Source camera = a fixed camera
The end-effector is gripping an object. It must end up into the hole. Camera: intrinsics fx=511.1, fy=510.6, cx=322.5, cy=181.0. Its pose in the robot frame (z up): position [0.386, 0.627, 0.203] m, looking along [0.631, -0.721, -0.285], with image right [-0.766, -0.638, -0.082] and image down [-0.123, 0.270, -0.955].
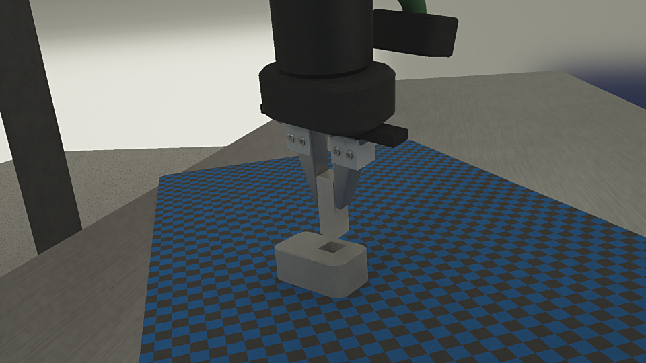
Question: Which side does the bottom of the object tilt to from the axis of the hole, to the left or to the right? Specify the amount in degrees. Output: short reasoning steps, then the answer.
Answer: Bottom at (334, 232)
30 mm back along its center line: (332, 188)
If it were straight, that would be at (330, 184)
The difference has a component of 1.0 px to the right
At about 1.76 px/mm, that's 1.0 / 1.76 = 0.6 mm
Its tail end leans asin(0.6 / 30) = 1° that way, so its bottom points to the left
=> Left, 1°
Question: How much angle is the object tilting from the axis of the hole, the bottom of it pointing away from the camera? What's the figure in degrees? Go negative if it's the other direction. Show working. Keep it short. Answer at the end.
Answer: If it were straight, the object would be seen about 68° from end-on
It's seen about 56° from end-on
Its tail end leans 68 - 56 = 12° nearer to the camera, so its bottom points further from the camera
=> 12
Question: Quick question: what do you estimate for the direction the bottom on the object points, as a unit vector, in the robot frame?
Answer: [0.14, -0.14, -0.98]
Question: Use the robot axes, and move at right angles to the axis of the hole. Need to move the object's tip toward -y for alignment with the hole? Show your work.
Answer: Move to the right ≈ -2.3 mm, along [-0.76, -0.65, 0.00]
Move further from the camera ≈ -2.3 mm, along [0.65, -0.76, 0.00]
y: -2.3 × -0.65 + -2.3 × -0.76 = 3.2 mm
=> No
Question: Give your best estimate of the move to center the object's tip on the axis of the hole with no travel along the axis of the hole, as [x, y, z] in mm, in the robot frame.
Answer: [0.3, 3.2, 0.0]
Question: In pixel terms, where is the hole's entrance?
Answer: (331, 246)
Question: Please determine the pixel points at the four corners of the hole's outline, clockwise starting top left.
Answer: (317, 248), (330, 241), (346, 245), (333, 252)
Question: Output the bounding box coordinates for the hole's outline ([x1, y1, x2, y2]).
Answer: [317, 241, 346, 252]
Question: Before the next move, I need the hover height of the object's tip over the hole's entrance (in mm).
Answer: 7.7 mm
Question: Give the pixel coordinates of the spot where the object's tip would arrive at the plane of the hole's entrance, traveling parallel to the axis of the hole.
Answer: (335, 244)
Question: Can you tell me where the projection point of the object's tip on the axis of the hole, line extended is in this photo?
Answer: (330, 234)
